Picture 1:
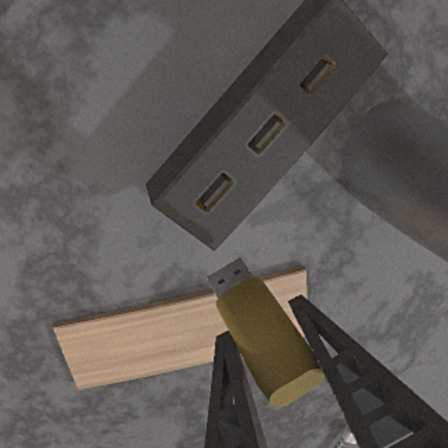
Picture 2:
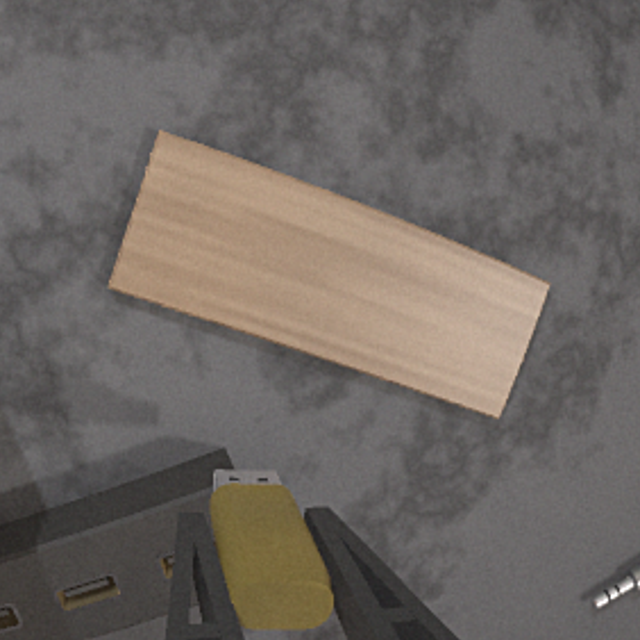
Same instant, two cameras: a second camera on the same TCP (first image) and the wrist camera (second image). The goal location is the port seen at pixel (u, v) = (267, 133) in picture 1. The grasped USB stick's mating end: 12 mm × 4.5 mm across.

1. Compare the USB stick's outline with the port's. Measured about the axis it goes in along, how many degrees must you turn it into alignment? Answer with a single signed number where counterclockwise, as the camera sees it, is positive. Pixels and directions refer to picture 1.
+22 degrees
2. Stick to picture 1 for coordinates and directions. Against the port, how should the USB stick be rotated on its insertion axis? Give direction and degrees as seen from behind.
Anticlockwise 22°
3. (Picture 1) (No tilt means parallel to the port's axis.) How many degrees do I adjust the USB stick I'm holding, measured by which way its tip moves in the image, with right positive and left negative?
5°
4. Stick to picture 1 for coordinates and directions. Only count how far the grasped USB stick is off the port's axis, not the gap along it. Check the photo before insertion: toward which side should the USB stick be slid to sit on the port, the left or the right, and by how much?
The right, 11.7 mm
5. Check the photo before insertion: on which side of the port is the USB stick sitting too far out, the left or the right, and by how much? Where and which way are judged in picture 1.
The left, 11.7 mm
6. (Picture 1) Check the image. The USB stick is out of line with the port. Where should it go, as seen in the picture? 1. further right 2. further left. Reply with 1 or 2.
1
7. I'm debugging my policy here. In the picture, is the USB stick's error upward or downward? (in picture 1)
Downward
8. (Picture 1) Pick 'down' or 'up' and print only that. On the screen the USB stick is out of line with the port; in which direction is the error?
down
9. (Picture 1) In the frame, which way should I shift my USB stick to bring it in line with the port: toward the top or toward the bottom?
top
